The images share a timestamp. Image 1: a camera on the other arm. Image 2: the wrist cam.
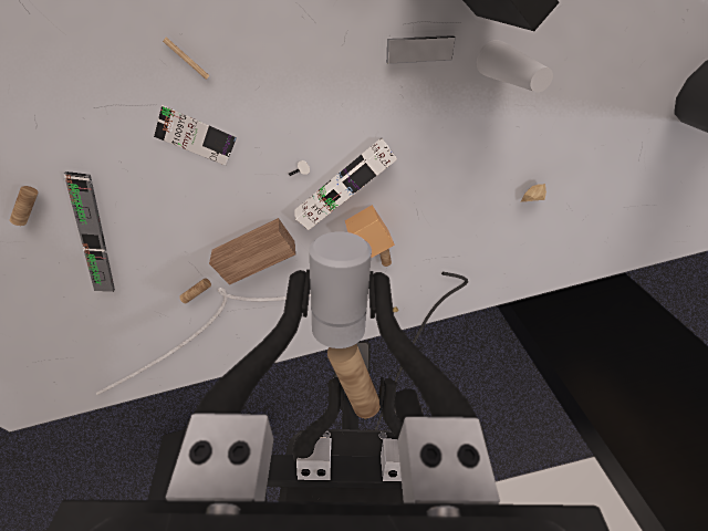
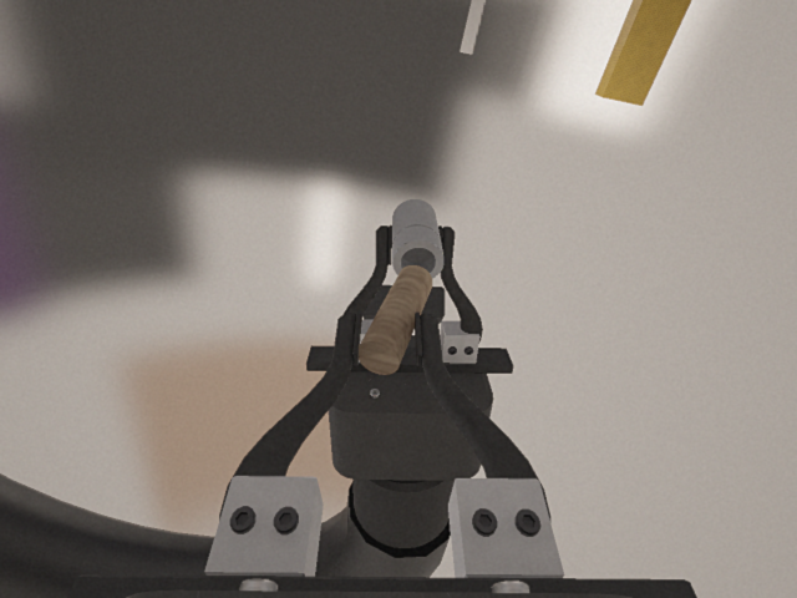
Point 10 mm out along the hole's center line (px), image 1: (338, 346)
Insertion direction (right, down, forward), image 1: [0.03, -0.82, -0.57]
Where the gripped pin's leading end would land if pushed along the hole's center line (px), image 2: (414, 259)
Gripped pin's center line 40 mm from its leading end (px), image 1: (366, 405)
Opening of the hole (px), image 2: (418, 262)
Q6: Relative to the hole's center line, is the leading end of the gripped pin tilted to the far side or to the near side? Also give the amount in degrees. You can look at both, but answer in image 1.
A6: Near side, 1 degree
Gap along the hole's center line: 13.5 mm
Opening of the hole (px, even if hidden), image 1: (338, 328)
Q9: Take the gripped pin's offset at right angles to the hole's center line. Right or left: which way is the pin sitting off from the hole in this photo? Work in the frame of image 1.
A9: right
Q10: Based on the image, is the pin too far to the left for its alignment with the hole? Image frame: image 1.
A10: No
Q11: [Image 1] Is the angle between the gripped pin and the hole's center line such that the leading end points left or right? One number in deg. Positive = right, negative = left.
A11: -18
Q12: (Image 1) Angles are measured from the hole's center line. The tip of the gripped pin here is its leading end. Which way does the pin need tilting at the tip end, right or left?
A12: Right
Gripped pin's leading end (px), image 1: (342, 349)
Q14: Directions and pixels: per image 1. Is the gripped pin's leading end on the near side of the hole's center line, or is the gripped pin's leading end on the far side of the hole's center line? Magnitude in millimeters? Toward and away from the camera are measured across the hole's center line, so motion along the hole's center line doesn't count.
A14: Far side, 1.4 mm
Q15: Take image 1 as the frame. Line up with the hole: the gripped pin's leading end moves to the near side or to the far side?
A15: Near side
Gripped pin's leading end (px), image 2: (415, 280)
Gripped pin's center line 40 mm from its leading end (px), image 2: (378, 357)
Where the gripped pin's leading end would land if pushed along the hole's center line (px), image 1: (342, 325)
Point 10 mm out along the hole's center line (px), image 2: (419, 277)
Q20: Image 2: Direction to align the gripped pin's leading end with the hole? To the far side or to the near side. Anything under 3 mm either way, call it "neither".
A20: neither
